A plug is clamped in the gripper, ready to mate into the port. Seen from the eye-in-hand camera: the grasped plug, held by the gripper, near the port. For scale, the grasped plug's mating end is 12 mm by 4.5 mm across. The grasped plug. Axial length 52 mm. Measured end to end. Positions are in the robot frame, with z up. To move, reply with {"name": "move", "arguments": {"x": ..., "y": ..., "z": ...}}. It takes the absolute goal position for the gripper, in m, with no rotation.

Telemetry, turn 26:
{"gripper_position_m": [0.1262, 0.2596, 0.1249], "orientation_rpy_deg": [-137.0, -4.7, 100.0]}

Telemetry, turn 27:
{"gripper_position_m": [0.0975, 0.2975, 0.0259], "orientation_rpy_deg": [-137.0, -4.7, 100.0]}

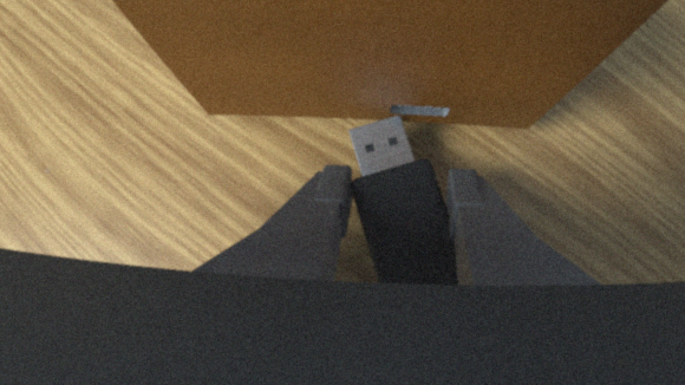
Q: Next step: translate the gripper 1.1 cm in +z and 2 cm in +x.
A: {"name": "move", "arguments": {"x": 0.1175, "y": 0.2975, "z": 0.0369}}
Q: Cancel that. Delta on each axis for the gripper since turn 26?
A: [-0.0287, 0.0379, -0.0990]
